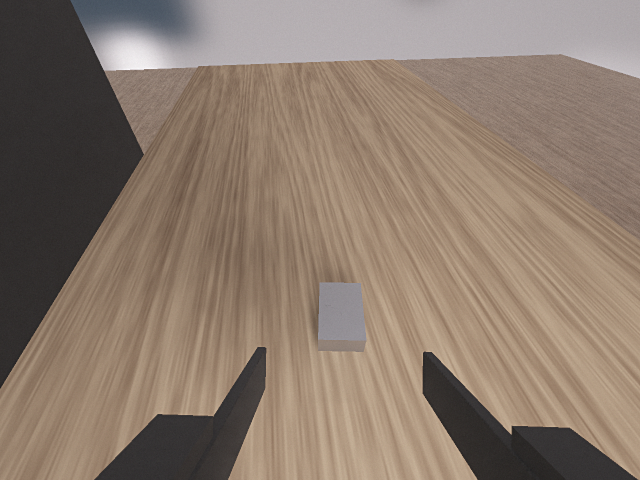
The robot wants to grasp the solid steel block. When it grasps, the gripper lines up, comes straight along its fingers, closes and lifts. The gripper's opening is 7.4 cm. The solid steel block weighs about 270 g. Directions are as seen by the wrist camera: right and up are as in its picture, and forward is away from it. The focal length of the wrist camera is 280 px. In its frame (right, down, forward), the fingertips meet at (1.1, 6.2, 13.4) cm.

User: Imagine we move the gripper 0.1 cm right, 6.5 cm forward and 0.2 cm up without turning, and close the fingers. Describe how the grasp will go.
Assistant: The fingers miss it, and close on air.

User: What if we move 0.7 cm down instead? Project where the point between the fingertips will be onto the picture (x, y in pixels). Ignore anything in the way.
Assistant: (343, 384)

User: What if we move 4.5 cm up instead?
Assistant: (343, 274)

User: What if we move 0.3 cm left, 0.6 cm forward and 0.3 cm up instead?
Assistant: (336, 356)

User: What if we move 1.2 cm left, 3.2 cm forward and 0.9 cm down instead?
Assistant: (318, 358)

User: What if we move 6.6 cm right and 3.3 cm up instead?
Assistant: (481, 300)

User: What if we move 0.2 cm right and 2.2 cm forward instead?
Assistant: (344, 351)

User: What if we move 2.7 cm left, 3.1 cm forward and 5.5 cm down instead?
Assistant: (292, 437)
